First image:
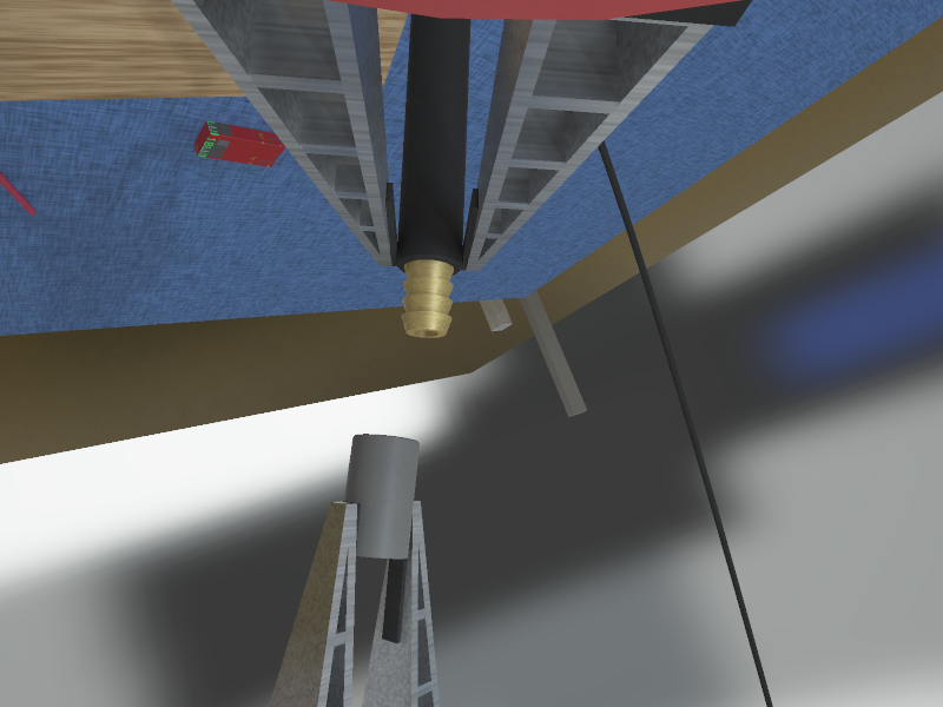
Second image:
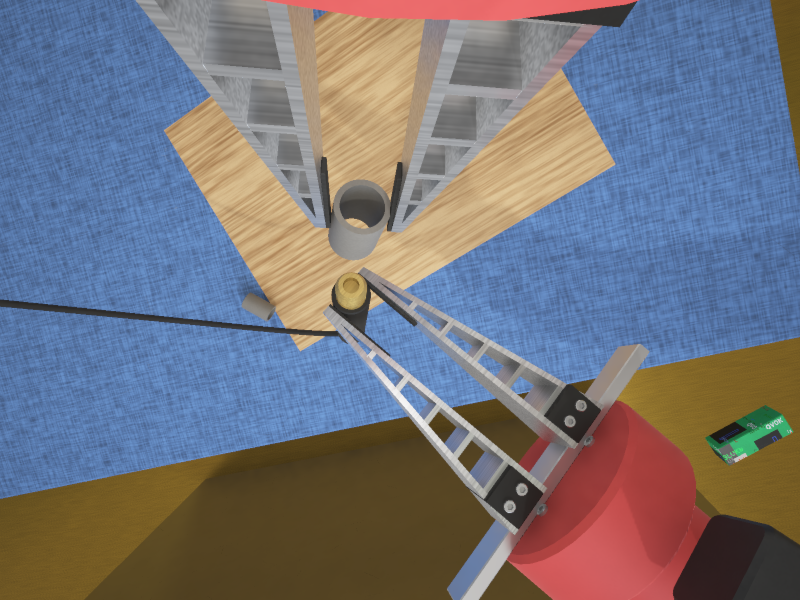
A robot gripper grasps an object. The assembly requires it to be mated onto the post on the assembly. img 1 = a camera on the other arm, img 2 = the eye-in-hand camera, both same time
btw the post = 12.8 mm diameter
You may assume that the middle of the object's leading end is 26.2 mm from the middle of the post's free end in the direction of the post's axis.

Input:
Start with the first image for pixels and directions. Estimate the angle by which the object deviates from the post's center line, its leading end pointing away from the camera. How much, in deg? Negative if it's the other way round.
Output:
5

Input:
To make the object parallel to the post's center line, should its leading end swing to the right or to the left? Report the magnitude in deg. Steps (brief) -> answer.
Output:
Leading end at [386, 439]
20 mm back along its center line: [376, 522]
If it were straight, that would be at [381, 521]
The difference has a component of 5.0 px to the left
At about 4.16 px/mm, that's 5.0 / 4.16 = 1.2 mm
Its tail end leans asin(1.2 / 20) = 3° that way, so its leading end points to the right
=> left, 3°

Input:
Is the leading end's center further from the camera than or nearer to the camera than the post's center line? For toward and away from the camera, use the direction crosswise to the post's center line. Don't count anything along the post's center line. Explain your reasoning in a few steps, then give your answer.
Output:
The first image: leading end at [386, 439], post at [426, 333]
The second image: leading end at [352, 236], post at [351, 285]
Let g be the gap along the axis, d the offset away from the first image's camera, and s the offset to the right in the first image
s ≈ -8.4 mm
In the first image it looks 27.0 mm out along the axis: 0.97 g + 0.22 d + 0.01 s = 27.0
In the second image it looks 0.6 mm across the axis (right is positive): -0.74 d - 0.68 s = 0.6
Solving: g = 26.4 mm, d = 6.9 mm
=> further

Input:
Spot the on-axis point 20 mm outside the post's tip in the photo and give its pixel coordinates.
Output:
[422, 413]

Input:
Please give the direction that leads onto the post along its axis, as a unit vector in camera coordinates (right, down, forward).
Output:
[0.03, -0.98, 0.20]

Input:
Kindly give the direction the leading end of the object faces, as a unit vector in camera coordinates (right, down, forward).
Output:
[0.09, -0.96, 0.28]

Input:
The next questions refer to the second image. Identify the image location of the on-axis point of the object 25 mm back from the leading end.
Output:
[361, 209]

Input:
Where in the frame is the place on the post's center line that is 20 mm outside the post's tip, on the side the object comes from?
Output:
[351, 272]

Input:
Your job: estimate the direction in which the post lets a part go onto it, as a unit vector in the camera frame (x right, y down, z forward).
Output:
[-0.08, 0.21, 0.98]

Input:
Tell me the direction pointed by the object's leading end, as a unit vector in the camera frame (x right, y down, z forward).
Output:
[-0.18, 0.20, 0.96]

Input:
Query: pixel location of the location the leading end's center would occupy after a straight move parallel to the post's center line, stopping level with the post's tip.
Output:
[352, 258]

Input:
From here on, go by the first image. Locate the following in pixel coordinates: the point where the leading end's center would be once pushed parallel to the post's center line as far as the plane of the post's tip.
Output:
[392, 337]
